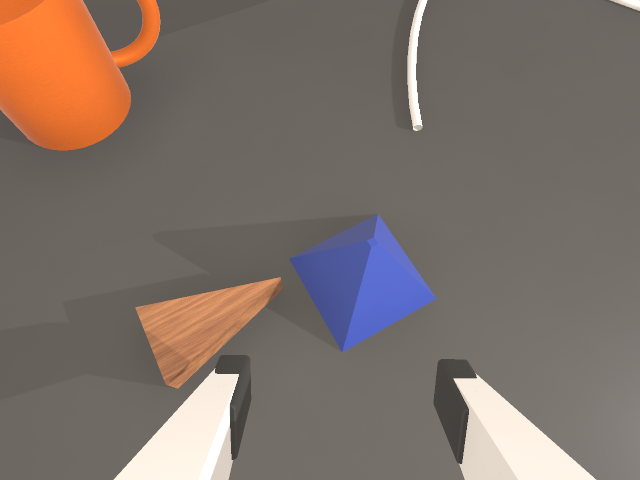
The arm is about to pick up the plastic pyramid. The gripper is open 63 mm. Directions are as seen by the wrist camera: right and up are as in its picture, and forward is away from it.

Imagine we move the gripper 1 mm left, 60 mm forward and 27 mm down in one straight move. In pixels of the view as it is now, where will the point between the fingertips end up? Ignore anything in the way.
(334, 396)

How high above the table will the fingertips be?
0 mm

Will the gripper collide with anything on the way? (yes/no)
yes

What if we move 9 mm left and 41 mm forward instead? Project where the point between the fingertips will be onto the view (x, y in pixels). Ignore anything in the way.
(317, 350)

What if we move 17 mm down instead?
(343, 429)

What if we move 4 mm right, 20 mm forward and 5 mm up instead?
(352, 352)

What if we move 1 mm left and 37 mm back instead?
(346, 428)

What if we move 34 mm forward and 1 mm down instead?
(338, 355)

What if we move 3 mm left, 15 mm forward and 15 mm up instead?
(334, 327)

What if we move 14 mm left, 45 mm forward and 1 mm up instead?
(306, 346)

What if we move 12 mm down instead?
(343, 414)
